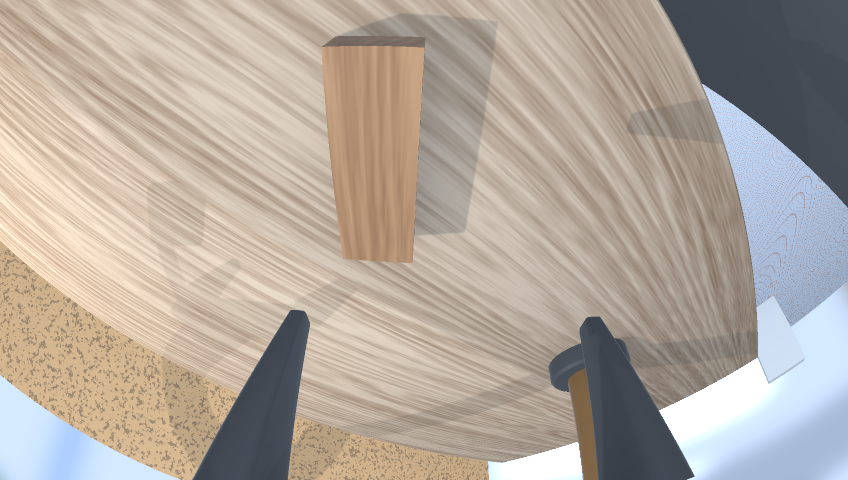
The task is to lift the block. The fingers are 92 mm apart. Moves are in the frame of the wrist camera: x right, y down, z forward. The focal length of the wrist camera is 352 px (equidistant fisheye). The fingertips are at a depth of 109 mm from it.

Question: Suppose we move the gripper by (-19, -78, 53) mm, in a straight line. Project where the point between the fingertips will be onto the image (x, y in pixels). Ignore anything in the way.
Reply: (400, 132)

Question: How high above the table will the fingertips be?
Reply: 8 mm

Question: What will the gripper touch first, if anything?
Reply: Nothing
